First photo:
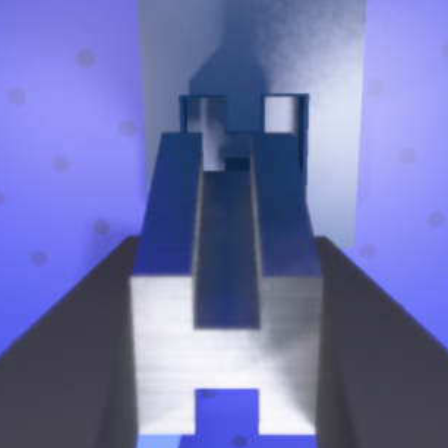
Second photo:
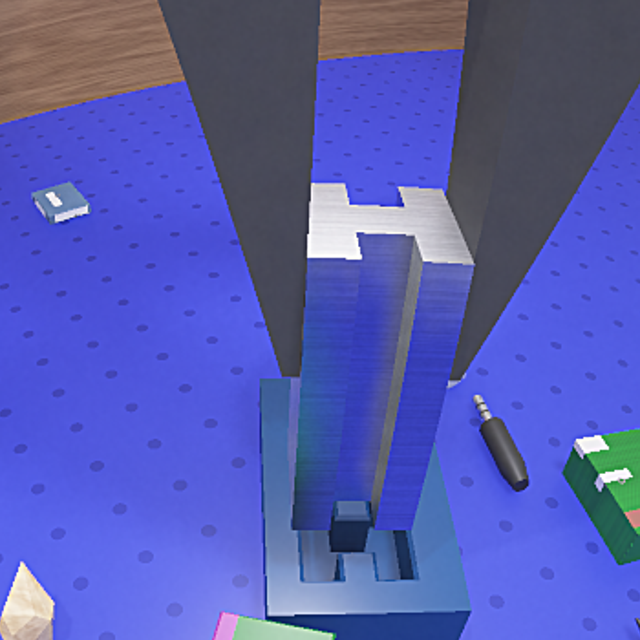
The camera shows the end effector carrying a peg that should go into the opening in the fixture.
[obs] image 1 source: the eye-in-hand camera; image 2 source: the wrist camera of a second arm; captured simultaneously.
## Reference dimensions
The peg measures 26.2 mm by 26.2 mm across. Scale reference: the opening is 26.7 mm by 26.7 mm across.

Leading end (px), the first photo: [226, 193]
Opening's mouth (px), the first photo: [244, 156]
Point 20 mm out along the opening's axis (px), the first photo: [246, 187]
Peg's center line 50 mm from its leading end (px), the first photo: [226, 304]
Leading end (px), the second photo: [347, 484]
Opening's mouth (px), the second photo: [355, 533]
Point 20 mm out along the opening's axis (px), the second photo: [364, 479]
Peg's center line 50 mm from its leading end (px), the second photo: [371, 302]
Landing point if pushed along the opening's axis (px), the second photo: [339, 537]
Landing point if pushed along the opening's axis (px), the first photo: [226, 162]

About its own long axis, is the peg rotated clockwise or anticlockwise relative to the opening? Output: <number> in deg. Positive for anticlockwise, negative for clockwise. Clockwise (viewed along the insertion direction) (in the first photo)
-1

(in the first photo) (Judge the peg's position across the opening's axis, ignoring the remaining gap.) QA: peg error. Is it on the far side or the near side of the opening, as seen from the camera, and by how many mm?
Far side, 1.2 mm

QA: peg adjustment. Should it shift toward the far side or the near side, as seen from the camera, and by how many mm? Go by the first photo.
Near side, 1.2 mm

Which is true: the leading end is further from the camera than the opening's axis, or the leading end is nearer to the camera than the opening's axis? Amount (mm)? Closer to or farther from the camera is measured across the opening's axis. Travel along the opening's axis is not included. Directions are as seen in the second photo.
Nearer, 2.1 mm

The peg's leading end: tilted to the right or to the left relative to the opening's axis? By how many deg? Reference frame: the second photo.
0 degrees
